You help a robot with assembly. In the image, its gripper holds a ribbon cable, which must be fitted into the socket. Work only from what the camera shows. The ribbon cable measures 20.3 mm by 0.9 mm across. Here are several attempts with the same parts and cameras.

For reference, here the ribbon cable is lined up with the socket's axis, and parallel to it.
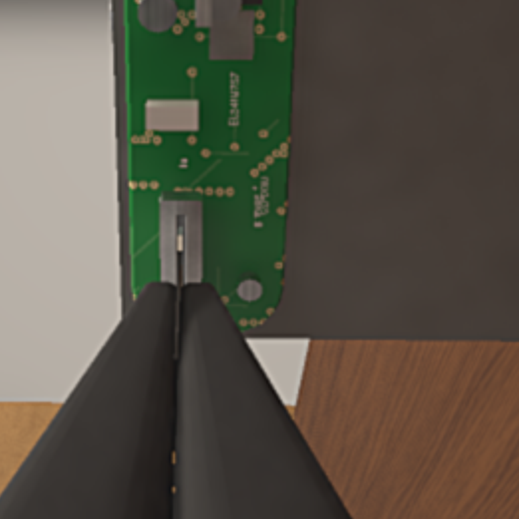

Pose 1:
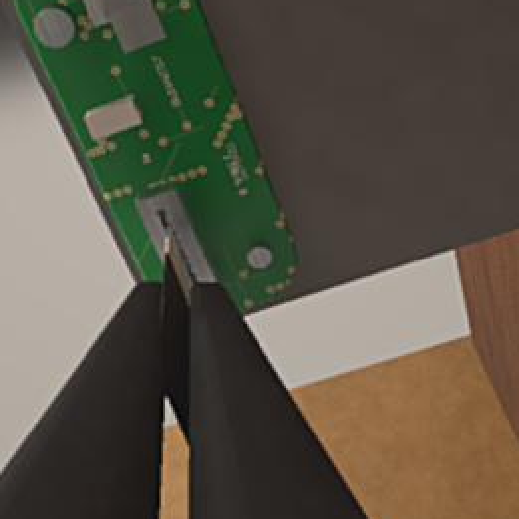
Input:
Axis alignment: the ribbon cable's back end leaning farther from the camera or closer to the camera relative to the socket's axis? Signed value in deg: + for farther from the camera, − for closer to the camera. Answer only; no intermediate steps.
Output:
1

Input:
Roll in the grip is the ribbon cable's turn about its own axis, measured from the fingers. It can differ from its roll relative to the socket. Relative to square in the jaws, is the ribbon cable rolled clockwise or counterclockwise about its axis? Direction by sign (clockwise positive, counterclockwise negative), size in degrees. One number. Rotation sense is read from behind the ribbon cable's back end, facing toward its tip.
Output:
-18

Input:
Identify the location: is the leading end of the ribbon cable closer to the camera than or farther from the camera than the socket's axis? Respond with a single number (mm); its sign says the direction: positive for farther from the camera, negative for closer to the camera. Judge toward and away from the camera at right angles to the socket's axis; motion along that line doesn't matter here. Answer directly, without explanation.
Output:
2

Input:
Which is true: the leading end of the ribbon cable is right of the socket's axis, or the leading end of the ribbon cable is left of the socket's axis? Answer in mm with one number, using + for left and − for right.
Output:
-1

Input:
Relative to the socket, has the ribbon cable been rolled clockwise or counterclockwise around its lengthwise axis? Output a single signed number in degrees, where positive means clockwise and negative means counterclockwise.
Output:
3
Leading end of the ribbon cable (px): x=183, y=266
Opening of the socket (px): x=179, y=251
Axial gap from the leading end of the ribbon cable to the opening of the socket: 2 mm

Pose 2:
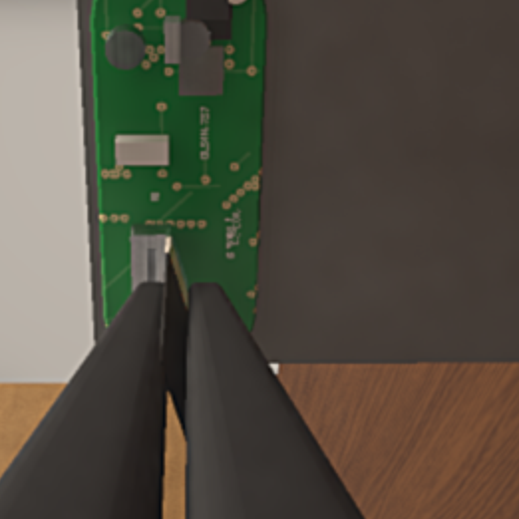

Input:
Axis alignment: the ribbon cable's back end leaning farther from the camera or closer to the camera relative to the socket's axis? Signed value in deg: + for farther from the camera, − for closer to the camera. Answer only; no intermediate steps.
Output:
-2

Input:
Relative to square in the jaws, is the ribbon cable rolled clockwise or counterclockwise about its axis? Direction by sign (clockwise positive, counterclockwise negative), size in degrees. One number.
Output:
-15

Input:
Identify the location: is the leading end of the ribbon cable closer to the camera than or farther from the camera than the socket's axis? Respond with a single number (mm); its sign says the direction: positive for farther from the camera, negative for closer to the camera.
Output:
-6

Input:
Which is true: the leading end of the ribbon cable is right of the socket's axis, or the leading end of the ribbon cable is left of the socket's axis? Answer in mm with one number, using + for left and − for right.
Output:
-6

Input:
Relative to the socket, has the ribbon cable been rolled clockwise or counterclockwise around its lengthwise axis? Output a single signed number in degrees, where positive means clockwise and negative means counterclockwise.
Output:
-15
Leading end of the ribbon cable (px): x=181, y=269
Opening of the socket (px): x=152, y=292
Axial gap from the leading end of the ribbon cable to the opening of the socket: 1 mm

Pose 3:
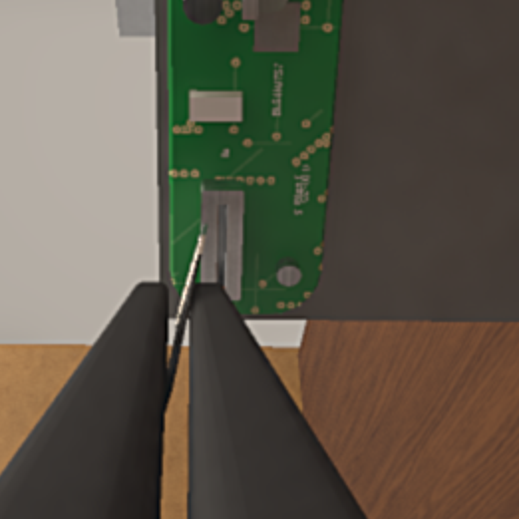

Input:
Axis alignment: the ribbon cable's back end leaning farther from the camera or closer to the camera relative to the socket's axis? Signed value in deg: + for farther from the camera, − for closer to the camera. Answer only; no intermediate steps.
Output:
4

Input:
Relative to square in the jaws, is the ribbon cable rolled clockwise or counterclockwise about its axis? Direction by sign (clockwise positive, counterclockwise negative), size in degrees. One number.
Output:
13

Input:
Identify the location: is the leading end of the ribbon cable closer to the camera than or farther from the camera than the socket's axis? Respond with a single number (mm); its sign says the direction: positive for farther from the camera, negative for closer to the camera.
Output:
-1

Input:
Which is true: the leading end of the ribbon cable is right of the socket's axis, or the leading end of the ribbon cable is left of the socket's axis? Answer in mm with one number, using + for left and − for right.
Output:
6

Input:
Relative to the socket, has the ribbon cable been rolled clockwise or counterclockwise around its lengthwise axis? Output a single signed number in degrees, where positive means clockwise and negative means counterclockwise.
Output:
13
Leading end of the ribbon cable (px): x=194, y=260
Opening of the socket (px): x=221, y=247
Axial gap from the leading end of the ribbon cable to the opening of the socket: 6 mm

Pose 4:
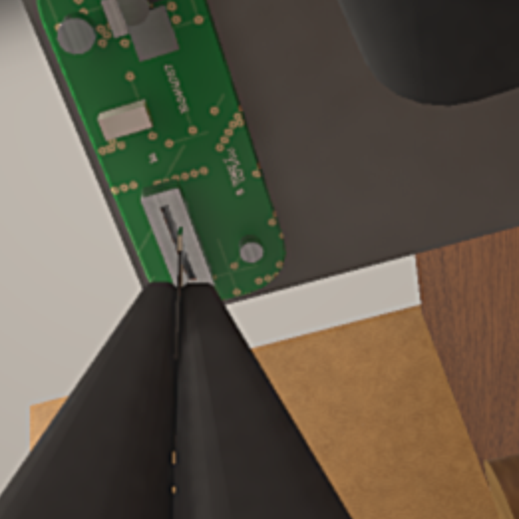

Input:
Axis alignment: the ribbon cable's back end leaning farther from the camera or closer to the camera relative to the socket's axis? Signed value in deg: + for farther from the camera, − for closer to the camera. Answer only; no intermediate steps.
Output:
-4

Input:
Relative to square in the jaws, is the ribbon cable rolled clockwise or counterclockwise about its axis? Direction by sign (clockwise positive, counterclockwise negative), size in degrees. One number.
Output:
0

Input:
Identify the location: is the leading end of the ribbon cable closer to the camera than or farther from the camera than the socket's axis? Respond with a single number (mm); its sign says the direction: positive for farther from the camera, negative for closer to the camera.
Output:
-3

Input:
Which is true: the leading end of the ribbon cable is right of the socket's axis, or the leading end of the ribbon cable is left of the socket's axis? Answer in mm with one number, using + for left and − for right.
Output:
0

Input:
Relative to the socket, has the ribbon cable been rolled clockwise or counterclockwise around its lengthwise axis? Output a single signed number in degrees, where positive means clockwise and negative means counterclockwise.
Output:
18
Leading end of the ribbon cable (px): x=180, y=269
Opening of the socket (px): x=178, y=244
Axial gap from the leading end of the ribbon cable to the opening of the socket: 15 mm

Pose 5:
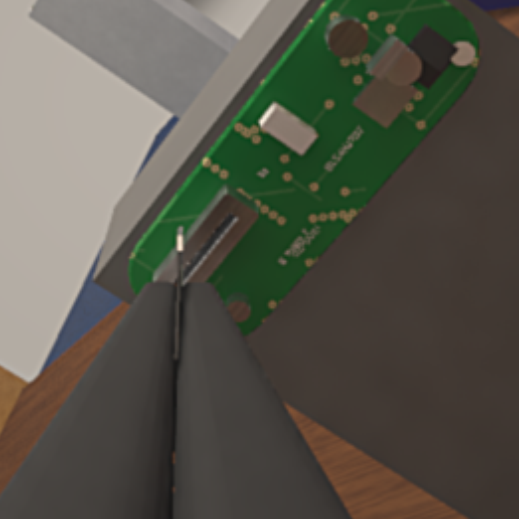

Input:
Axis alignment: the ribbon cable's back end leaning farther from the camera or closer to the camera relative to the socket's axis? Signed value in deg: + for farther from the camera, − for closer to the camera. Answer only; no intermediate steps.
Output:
0

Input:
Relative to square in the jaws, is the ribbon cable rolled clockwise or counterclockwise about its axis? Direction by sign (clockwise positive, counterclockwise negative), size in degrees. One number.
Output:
0

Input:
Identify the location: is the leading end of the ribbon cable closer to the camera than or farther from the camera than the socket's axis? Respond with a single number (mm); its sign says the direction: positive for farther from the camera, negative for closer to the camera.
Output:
3

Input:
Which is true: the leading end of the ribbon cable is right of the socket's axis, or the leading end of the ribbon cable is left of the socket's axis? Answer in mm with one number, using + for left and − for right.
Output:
5

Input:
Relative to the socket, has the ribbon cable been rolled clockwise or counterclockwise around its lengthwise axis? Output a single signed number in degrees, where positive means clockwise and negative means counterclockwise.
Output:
-35
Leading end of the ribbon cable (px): x=180, y=269
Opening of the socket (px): x=204, y=251
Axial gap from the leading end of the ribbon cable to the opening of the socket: 4 mm

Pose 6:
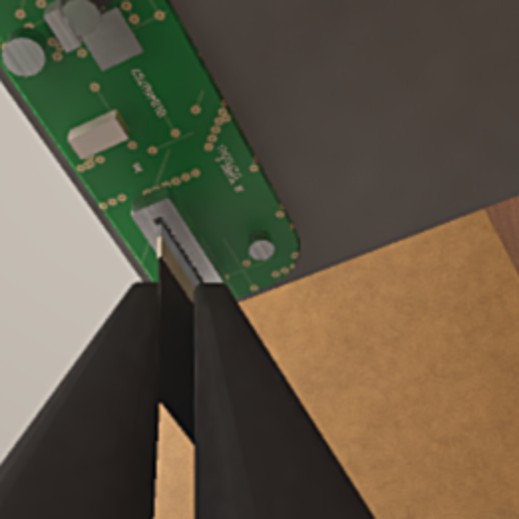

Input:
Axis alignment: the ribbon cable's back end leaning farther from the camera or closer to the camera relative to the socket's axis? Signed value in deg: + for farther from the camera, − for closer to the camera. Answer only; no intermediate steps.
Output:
0

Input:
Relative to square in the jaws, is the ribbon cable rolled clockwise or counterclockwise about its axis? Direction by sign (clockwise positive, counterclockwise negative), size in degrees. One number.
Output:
-27

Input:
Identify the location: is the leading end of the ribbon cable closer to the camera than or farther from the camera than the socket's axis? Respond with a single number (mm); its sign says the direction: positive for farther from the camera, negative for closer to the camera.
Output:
0

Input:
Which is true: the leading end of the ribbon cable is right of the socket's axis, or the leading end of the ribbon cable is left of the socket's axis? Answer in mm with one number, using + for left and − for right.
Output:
0

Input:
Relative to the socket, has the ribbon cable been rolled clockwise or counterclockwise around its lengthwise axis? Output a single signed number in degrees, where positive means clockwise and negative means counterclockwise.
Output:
0
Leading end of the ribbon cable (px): x=181, y=258
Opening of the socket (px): x=180, y=253
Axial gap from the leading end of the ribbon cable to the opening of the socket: 1 mm

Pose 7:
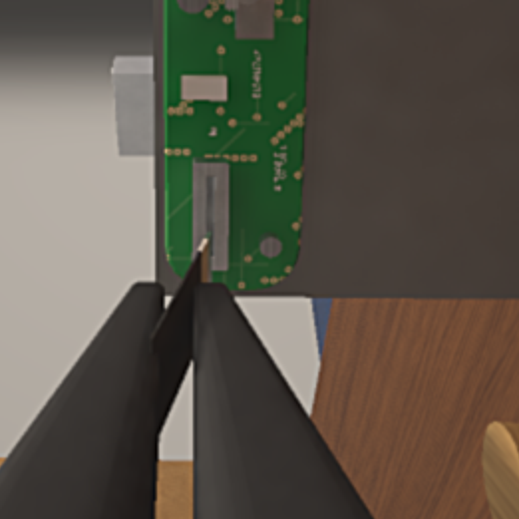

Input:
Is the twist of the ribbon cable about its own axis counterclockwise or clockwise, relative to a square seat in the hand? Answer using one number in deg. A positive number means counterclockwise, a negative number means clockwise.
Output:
0

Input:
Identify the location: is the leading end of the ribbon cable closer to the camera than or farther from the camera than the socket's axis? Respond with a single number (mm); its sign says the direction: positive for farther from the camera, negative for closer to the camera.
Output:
2

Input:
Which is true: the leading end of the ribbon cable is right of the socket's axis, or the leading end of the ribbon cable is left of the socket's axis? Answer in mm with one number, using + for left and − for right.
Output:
1

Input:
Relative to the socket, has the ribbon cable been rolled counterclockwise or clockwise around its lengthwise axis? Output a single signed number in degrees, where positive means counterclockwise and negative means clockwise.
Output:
0
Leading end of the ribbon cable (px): x=209, y=275
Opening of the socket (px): x=210, y=217
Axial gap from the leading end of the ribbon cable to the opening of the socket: 28 mm
